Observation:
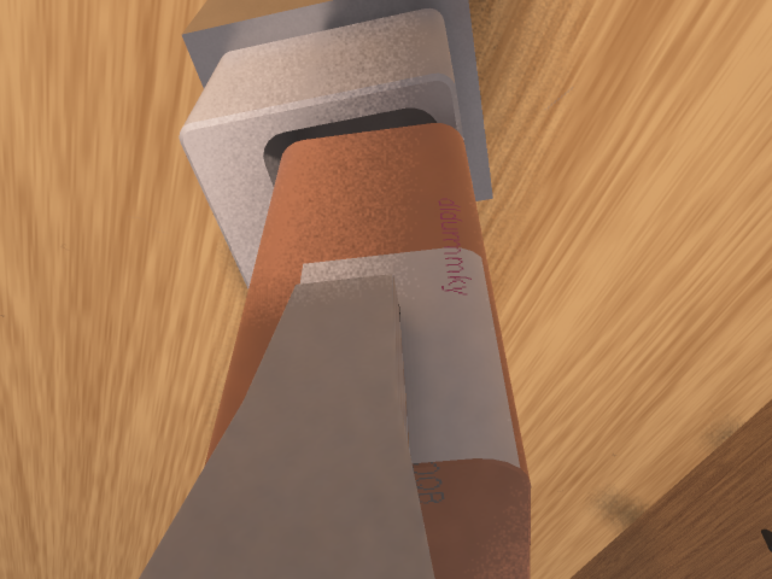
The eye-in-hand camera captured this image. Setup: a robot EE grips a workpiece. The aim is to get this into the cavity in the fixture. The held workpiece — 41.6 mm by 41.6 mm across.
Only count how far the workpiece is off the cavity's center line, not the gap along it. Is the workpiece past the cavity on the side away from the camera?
No
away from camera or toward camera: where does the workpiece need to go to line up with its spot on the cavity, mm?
away from camera, 2 mm
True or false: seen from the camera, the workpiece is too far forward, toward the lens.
True
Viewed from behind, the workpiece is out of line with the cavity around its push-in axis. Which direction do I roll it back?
Counterclockwise
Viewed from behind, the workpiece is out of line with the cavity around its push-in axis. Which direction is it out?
Clockwise
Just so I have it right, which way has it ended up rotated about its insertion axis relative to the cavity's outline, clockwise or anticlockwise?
Clockwise
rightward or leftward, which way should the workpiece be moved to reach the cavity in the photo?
leftward
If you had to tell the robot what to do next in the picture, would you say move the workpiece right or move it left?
I'd say move it left.
